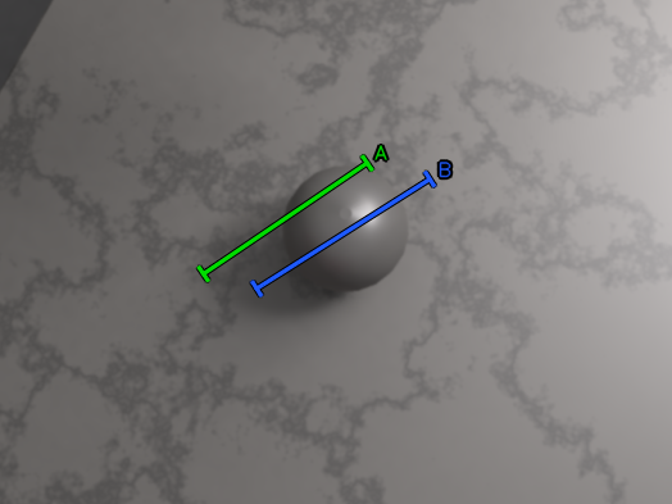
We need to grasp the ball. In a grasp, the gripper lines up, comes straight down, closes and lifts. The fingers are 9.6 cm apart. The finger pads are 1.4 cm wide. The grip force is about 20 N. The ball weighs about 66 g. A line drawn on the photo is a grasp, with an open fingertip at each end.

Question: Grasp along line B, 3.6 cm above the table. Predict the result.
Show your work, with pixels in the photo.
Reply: Open fingertips: (256, 288) and (429, 179)
Way in: clear.
The fingers overlap it by 2.3 cm from their tips.
Width at the pads: 5.7 cm
Once gripped, the pads press on it about 10° from head-on.
Weight: about 66 g
Center of mass: (345, 228), 0.3 cm horizontally from the middle of where it's gripped
The pads can hold that.
Answer: It's held firmly, and lifts cleanly.
